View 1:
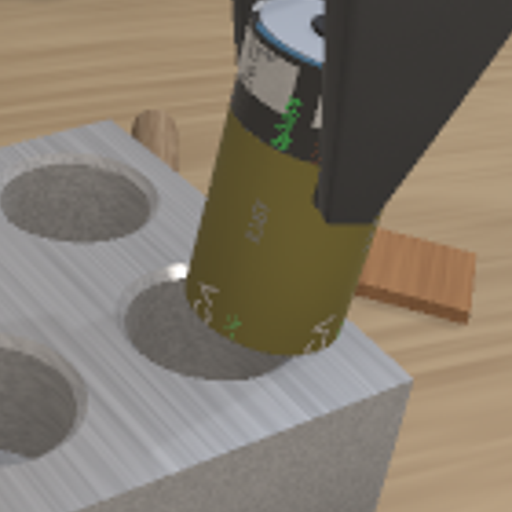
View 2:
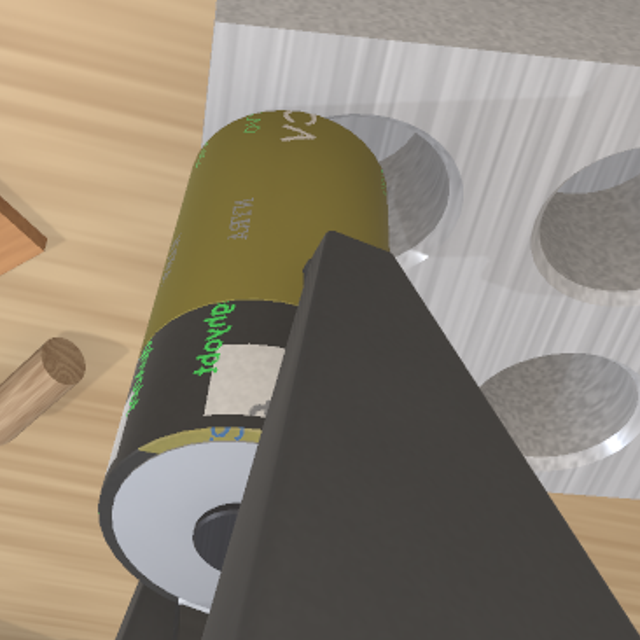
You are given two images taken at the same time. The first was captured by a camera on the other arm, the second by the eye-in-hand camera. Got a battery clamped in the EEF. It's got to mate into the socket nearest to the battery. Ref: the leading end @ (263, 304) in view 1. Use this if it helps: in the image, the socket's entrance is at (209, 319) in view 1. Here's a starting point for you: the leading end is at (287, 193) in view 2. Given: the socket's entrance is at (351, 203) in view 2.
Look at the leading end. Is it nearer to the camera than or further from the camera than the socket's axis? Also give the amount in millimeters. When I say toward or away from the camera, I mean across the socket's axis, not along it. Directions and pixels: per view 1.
further, 5.8 mm
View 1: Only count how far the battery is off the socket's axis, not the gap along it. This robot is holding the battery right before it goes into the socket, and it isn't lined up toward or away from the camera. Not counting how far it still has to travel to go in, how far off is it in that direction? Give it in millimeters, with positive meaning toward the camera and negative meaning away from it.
-5.8 mm
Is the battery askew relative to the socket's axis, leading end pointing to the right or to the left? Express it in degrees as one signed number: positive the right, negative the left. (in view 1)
-6
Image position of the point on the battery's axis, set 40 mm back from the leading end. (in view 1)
(314, 134)
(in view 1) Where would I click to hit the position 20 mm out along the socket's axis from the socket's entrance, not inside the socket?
(220, 236)
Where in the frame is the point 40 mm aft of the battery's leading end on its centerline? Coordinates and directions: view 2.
(265, 382)
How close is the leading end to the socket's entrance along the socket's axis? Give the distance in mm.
1.8 mm
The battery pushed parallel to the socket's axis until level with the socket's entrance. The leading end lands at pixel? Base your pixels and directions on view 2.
(287, 185)
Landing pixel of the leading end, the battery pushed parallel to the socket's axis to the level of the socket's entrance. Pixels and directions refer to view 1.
(262, 311)
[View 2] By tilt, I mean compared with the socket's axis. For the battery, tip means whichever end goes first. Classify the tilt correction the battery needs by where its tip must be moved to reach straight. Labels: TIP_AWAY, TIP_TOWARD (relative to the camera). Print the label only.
TIP_TOWARD
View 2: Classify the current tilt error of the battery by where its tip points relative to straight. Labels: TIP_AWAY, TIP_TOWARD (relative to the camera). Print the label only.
TIP_AWAY
